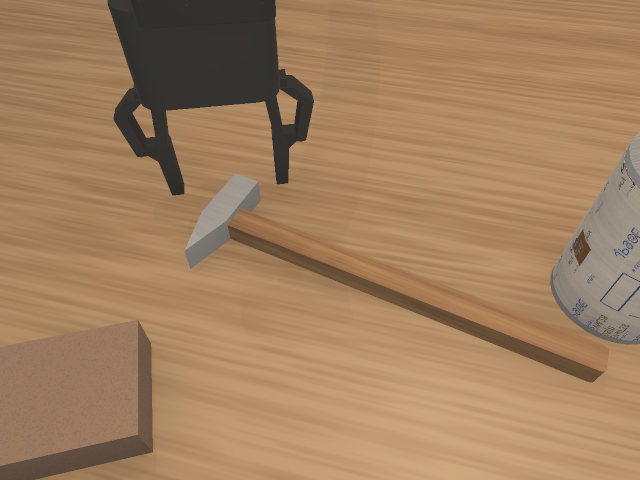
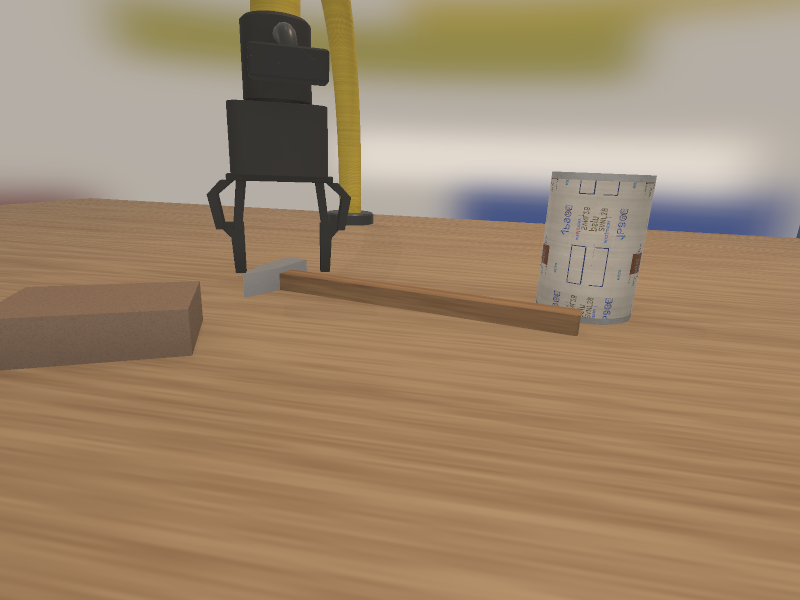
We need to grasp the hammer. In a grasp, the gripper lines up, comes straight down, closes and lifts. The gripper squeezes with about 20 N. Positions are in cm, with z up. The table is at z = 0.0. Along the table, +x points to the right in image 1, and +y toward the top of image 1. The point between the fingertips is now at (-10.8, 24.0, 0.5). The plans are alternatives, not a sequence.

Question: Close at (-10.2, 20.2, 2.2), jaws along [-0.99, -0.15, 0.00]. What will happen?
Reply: The fingers miss it, and close on air.

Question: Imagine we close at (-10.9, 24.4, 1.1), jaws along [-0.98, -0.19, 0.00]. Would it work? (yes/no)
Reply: no

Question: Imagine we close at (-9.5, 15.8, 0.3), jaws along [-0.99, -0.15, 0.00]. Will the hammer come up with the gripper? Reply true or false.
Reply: false
